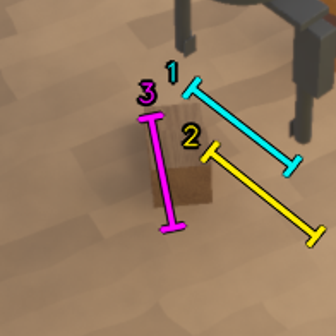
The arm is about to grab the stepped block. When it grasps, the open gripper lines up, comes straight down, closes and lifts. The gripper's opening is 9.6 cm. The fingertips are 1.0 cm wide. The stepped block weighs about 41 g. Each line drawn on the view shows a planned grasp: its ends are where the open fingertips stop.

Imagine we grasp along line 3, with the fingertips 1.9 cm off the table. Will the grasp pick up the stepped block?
Yes.
